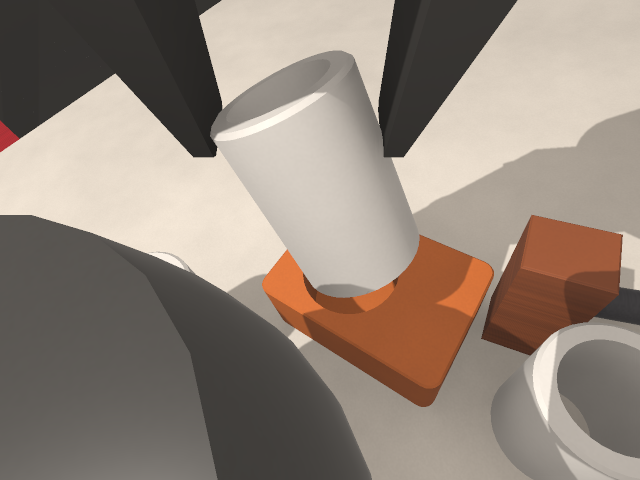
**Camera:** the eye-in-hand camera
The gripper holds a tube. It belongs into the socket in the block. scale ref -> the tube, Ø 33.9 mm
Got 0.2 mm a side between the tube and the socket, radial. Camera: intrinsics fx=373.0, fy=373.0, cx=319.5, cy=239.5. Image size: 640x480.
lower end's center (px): (359, 249)
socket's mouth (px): (350, 268)
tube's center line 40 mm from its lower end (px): (295, 125)
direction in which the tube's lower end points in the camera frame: [0.42, 0.70, 0.58]
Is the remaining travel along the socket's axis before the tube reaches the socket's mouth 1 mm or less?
no
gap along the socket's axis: 25.9 mm
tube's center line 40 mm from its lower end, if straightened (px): (343, 141)
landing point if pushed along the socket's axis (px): (365, 290)
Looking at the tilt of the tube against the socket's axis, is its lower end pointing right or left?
right
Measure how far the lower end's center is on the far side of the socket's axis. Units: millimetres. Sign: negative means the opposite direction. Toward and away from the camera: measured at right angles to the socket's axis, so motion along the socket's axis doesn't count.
-9.2
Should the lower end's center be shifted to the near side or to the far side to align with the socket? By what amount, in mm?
far side, 9.2 mm
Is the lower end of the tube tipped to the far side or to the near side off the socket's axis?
near side
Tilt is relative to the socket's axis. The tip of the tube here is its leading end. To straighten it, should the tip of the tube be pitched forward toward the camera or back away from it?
The tip should be pitched back away from the camera.
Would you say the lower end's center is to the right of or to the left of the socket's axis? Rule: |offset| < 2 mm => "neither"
right
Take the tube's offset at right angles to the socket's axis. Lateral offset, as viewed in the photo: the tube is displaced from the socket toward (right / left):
Right
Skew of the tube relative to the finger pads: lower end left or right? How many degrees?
right, 25°
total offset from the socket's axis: 10.1 mm
